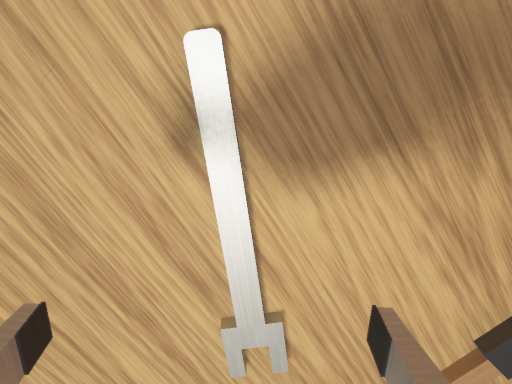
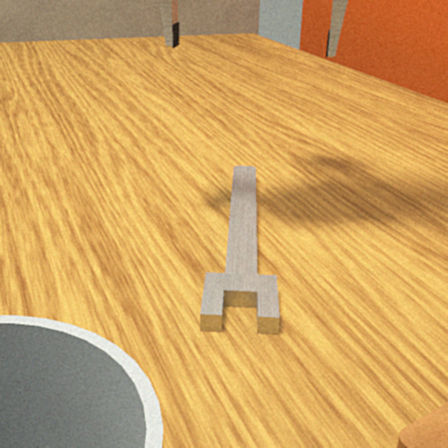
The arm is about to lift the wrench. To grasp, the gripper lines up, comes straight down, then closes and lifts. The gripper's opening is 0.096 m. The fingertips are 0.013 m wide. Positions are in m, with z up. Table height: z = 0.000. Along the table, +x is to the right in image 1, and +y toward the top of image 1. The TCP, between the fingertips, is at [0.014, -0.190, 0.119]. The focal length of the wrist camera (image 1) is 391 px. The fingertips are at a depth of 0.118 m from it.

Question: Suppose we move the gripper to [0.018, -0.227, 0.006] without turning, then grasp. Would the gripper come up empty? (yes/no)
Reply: no

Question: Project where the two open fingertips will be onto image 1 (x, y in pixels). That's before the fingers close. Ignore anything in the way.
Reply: [156, 243] and [315, 245]

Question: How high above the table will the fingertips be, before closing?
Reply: 0.006 m

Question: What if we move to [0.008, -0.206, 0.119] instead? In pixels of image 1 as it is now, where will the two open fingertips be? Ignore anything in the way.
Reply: [40, 360] and [344, 362]

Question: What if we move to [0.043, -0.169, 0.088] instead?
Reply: [162, 211] and [430, 215]
